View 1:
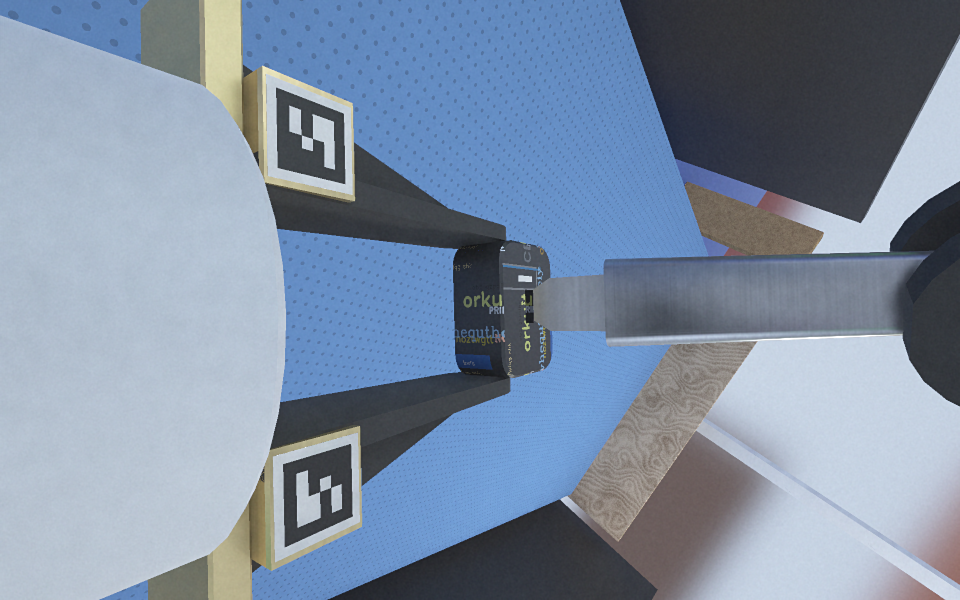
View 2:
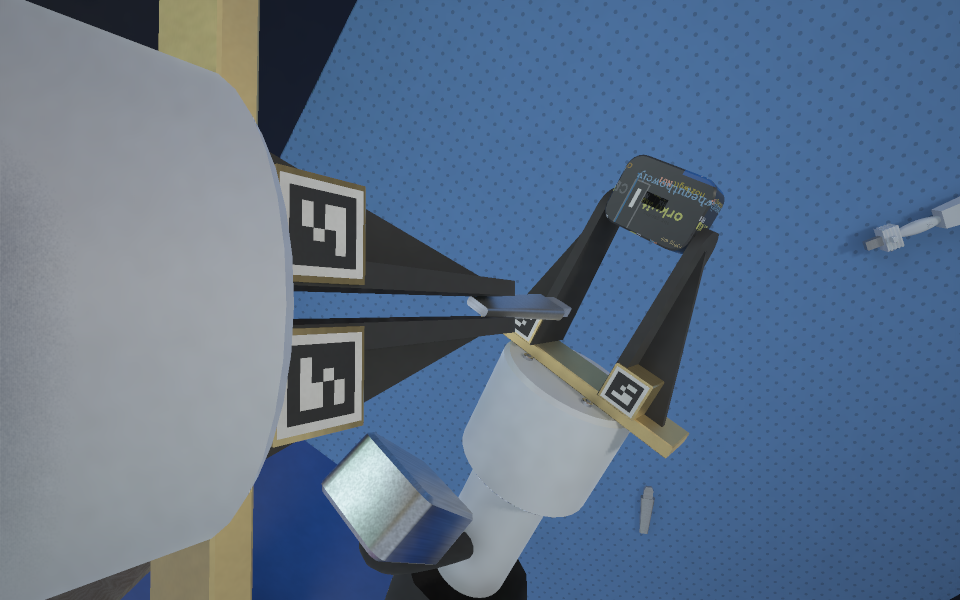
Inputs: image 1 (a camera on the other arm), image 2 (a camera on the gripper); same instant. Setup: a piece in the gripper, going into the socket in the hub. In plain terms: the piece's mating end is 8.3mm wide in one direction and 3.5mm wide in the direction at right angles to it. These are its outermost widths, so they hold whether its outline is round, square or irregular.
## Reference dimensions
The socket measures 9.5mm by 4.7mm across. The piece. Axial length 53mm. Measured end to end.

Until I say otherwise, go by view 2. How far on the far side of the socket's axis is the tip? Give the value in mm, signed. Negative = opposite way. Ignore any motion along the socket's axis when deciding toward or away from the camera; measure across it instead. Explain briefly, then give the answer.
View 2: tip at (564, 306), socket at (654, 201)
View 1: tip at (536, 305), socket at (529, 306)
Let g be the gap along the axis, d the offset away from view 2's camera, and s the offset downward in view 2
s ≈ 46.9 mm
In view 2 it looks 4.9 mm out along the axis: 0.35 g + 0.88 d - 0.31 s = 4.9
In view 1 it looks 1.2 mm out along the axis: 0.88 g - 0.11 d - 0.47 s = 1.2
Solving: g = 27.8 mm, d = 11.0 mm
Answer: 11.0
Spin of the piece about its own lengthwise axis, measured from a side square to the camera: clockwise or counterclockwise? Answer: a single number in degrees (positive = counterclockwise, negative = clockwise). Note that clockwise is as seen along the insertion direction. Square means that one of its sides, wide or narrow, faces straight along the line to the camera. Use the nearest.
-30
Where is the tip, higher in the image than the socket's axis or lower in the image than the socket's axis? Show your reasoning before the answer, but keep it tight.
Tip at (564, 306), socket at (654, 201)
Gap along the axis ≈ 27.8 mm
Pushed straight in, it lands at (595, 307)
Its miss has a component of 117.0 px down in the image
Scale that way ≈ 2.49 px/mm
Offset = 117.0 / 2.49 = 47.0 mm
Answer: lower
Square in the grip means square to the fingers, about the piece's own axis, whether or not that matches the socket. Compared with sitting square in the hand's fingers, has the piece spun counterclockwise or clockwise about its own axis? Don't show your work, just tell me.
clockwise
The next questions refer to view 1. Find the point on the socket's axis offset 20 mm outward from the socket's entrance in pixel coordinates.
(597, 304)
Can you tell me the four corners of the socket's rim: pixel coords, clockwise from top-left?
(524, 289), (532, 289), (533, 322), (525, 323)
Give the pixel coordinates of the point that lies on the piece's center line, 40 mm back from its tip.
(849, 295)
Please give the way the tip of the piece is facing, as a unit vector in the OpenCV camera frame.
[-0.82, 0.03, 0.58]
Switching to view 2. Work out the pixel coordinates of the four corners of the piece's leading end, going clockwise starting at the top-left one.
(560, 301), (571, 307), (568, 312), (558, 306)
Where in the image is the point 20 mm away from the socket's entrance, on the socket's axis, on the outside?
(637, 190)
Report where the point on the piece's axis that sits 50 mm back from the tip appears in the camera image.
(484, 306)
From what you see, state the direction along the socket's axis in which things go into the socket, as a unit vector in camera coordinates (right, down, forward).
[0.62, 0.01, 0.79]
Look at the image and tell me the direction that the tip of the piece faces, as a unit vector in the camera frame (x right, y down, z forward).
[0.62, 0.01, 0.79]
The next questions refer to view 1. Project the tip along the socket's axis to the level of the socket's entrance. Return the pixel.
(412, 309)
